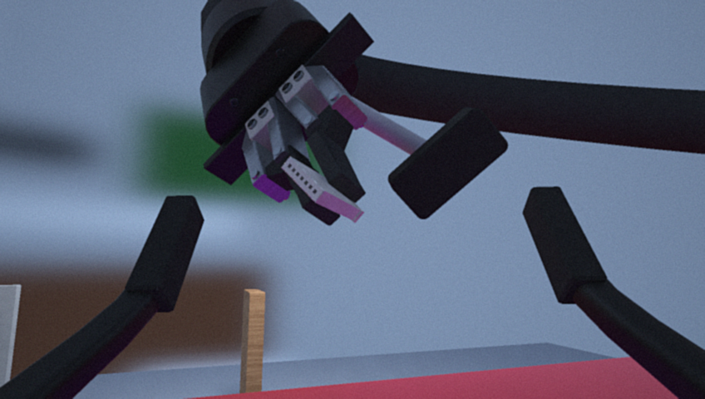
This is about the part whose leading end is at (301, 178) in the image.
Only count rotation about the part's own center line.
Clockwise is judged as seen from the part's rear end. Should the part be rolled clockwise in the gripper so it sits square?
No

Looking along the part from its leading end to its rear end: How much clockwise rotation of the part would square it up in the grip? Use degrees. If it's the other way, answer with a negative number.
9

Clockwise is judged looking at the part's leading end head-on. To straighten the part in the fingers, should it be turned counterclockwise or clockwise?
Clockwise

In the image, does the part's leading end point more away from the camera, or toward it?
Toward

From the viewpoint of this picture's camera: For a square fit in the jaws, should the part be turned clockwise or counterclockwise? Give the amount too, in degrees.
Clockwise, 9°
